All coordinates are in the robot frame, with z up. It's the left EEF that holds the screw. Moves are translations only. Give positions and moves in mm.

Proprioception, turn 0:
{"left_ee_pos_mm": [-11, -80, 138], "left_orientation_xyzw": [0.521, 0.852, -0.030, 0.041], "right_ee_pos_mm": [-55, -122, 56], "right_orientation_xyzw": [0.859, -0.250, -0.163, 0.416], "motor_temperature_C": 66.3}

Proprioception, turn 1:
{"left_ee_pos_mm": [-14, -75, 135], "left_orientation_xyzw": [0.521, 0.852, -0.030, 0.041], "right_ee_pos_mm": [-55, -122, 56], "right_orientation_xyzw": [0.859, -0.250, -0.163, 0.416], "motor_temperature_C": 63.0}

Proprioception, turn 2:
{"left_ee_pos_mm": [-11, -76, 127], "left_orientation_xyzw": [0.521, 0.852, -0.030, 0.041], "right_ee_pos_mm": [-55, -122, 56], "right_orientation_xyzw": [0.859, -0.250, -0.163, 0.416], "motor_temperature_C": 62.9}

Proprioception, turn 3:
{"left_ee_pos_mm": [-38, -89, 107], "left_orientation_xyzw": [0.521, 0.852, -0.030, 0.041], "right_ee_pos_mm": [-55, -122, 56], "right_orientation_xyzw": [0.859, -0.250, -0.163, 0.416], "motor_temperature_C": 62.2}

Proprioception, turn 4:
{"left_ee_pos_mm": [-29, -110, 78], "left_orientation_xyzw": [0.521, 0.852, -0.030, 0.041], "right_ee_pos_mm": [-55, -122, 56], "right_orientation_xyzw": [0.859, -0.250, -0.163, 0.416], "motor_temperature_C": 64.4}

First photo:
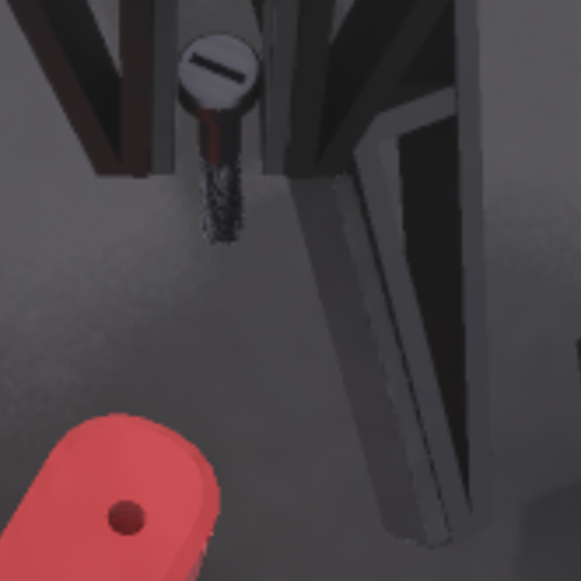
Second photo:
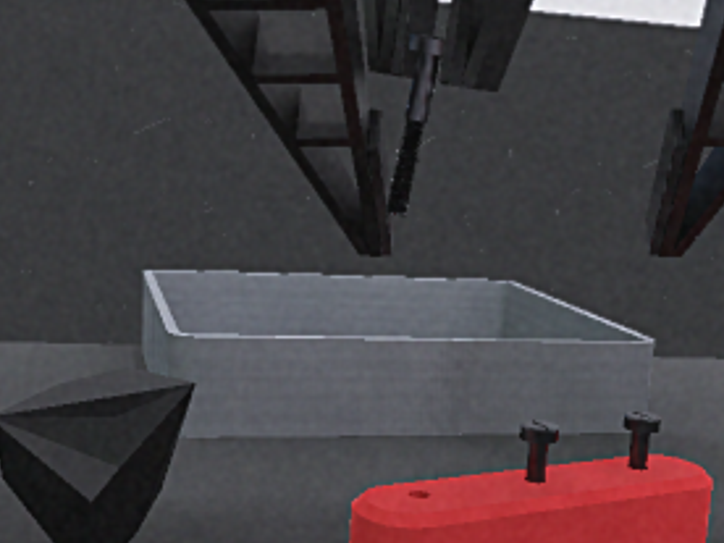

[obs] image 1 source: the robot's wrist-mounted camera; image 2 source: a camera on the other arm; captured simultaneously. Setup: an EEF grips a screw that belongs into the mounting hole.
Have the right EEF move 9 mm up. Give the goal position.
[-55, -122, 65]
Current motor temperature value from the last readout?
64.4 C
